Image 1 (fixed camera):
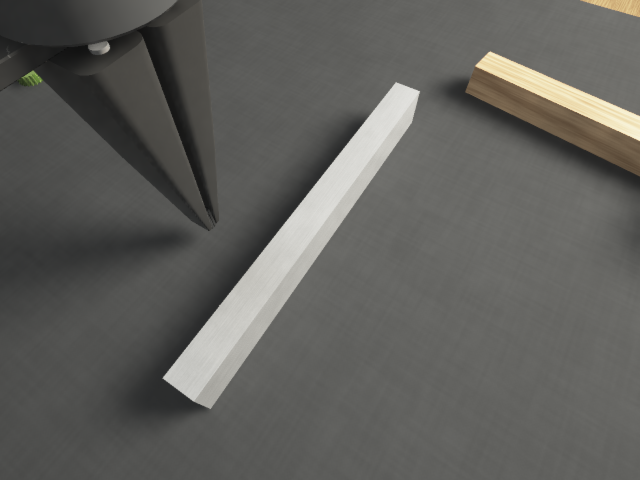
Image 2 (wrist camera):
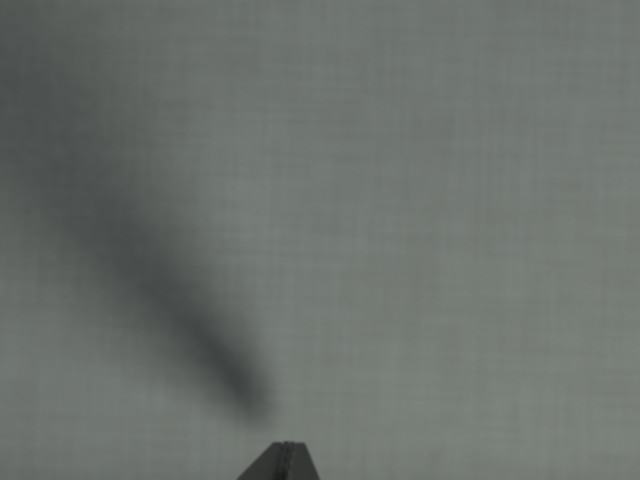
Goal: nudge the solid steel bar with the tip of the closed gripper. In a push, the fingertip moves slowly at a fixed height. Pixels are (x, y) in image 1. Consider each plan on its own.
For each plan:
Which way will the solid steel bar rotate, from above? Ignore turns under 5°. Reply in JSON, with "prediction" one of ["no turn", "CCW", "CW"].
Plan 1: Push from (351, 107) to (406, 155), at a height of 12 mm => {"prediction": "CW"}
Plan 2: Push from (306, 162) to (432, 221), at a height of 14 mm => {"prediction": "CW"}
